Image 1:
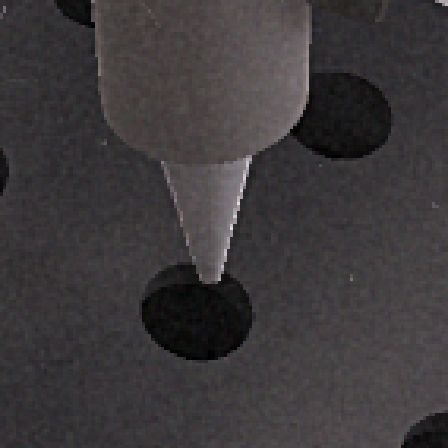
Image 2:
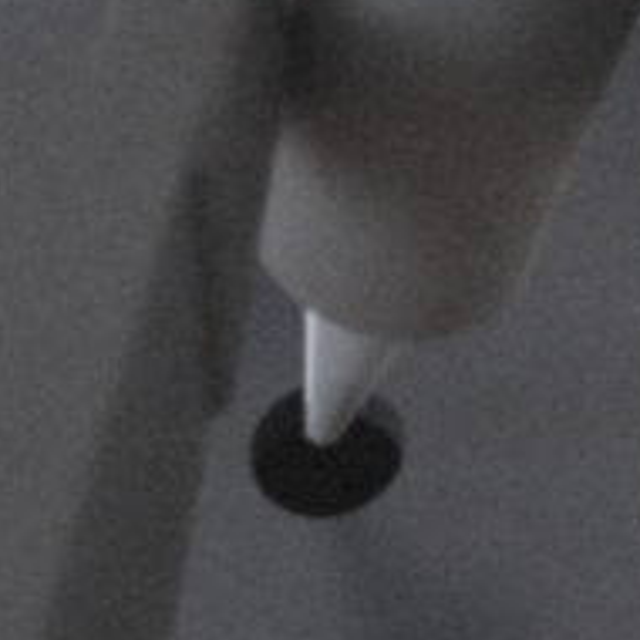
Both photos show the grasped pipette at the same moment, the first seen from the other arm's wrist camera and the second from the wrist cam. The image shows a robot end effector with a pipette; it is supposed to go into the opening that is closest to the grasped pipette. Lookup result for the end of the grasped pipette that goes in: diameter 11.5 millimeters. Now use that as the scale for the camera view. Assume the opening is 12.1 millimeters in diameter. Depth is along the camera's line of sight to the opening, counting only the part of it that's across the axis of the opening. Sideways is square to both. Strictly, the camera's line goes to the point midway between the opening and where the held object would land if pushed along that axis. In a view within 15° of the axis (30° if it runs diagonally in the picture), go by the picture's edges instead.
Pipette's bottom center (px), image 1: (209, 275)
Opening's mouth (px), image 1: (196, 311)
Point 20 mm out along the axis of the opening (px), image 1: (231, 214)
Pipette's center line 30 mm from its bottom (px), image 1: (203, 78)
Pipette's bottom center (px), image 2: (323, 430)
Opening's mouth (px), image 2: (327, 447)
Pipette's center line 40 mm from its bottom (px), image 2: (431, 99)
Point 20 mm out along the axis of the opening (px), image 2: (309, 283)
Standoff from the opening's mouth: 5 mm
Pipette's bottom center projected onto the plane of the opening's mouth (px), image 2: (327, 467)
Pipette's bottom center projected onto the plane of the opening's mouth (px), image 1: (201, 297)

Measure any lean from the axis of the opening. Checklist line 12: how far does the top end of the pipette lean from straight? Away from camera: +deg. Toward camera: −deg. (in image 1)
5°

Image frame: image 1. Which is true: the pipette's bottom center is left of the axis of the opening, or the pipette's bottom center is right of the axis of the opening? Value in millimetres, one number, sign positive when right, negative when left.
0

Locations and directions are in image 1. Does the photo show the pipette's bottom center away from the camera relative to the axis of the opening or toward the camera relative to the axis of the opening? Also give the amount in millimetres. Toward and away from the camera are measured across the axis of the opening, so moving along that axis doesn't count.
Away, 2 mm

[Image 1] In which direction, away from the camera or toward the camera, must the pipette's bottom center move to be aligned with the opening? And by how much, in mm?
Toward, 2 mm

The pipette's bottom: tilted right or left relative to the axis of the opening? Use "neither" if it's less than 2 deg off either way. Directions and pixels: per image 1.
Right
